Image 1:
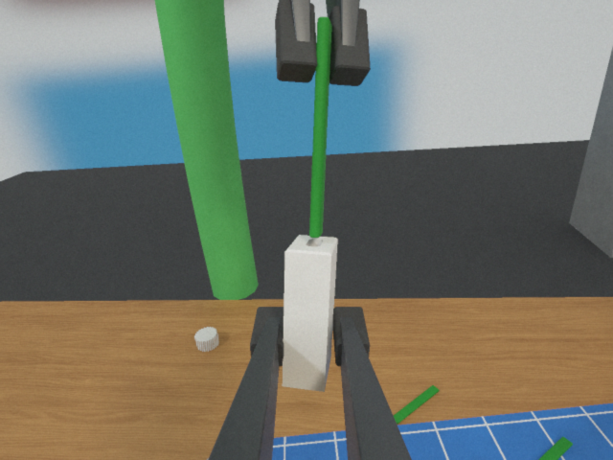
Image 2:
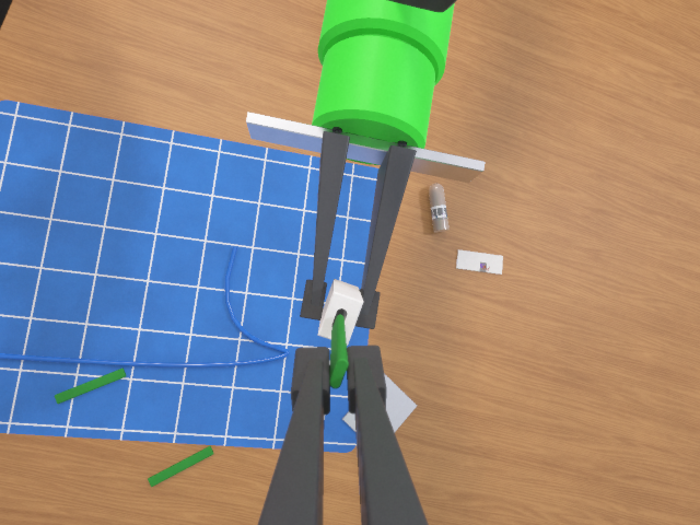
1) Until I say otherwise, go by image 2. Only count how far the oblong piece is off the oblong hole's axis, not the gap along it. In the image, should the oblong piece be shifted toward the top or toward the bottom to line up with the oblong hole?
Toward the top
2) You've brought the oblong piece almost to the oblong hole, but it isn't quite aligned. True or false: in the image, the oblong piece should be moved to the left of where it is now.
False
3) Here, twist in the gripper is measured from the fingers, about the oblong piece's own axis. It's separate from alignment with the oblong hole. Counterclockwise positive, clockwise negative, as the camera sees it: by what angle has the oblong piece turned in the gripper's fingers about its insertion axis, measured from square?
-21°
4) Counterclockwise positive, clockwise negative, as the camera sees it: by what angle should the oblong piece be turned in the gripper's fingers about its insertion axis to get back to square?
21°
